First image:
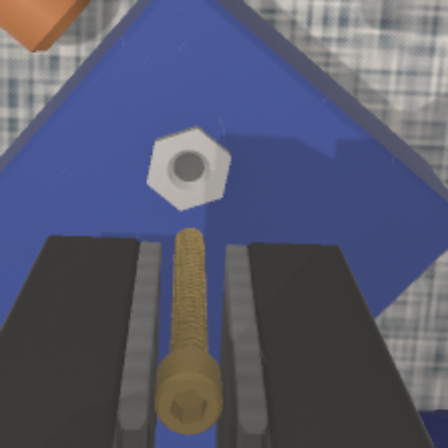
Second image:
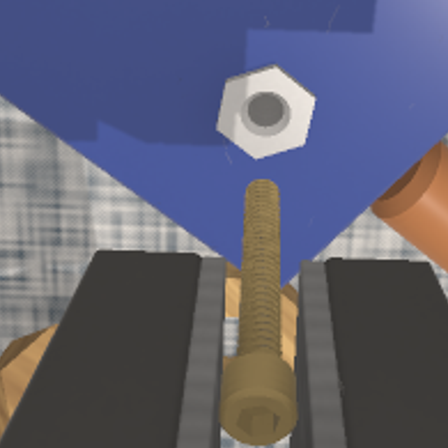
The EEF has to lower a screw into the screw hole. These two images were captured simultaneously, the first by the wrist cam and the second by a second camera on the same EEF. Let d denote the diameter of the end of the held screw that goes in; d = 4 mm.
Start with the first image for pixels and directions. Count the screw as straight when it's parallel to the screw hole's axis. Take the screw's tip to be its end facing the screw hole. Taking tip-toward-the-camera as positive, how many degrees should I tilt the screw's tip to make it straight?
3 degrees

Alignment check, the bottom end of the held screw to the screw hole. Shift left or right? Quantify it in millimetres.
left, 0.4 mm
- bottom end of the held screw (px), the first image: (189, 240)
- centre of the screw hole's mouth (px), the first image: (188, 170)
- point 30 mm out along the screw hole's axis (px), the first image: (184, 298)
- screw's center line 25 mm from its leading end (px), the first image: (188, 387)
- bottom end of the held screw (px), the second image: (262, 191)
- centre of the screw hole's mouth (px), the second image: (265, 114)
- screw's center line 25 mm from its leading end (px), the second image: (258, 395)
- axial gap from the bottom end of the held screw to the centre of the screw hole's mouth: 18.3 mm
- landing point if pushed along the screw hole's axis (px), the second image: (262, 111)
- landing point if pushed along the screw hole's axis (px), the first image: (191, 172)
